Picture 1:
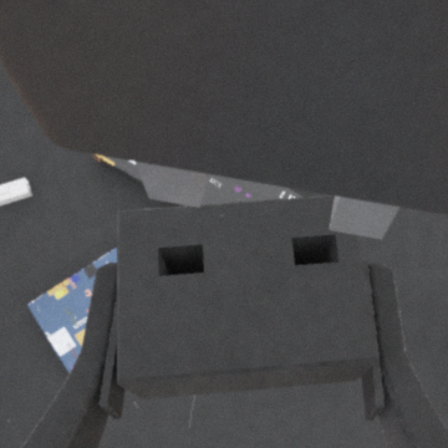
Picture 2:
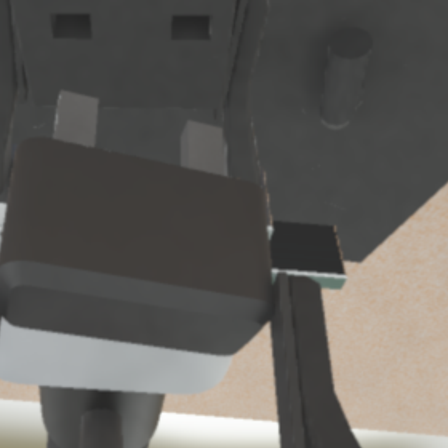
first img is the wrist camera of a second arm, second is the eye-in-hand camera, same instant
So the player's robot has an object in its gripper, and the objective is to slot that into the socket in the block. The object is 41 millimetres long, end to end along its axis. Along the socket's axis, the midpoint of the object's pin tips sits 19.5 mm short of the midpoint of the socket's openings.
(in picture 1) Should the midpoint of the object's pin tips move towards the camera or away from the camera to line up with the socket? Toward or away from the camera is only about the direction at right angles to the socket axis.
away
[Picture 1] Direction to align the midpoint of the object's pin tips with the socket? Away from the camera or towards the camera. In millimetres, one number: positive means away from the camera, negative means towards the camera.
+3
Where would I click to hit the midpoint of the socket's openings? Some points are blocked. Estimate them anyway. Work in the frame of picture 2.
(131, 27)
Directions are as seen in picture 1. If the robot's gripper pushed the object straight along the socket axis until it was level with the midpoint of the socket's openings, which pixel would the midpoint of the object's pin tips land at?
(263, 269)
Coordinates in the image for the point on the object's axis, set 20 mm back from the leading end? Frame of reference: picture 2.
(137, 208)
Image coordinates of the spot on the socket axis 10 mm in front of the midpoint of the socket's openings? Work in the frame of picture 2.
(129, 64)
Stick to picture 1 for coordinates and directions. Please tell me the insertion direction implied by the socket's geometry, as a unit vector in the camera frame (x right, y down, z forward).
[-0.01, 0.31, 0.95]
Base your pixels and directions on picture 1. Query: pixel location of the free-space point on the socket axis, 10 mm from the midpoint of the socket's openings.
(247, 225)
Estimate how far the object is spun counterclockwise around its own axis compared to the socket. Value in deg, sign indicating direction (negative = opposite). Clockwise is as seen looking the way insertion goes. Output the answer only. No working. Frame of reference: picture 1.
-15.9
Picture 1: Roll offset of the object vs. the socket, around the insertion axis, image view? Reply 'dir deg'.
cw 15.9
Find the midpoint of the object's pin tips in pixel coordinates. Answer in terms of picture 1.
(267, 206)
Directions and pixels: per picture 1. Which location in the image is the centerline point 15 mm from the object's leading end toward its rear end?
(271, 121)
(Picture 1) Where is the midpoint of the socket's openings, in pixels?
(248, 254)
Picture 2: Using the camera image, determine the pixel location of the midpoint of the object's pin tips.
(141, 116)
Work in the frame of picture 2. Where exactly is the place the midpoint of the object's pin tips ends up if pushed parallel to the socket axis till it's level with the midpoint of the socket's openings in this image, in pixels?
(143, 40)
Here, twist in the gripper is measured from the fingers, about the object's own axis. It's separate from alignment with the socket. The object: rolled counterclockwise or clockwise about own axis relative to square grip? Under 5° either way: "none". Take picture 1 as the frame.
clockwise
